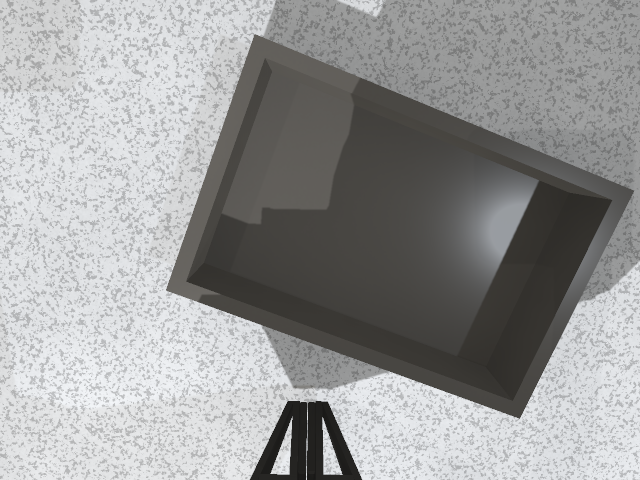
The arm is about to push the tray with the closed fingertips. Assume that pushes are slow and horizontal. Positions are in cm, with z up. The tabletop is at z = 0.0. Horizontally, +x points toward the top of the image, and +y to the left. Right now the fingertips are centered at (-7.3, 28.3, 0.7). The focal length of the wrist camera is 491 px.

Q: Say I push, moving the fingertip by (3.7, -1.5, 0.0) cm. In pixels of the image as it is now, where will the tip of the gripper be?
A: (359, 286)

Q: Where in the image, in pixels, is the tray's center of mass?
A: (388, 230)

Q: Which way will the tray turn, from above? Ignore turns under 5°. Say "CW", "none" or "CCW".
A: none
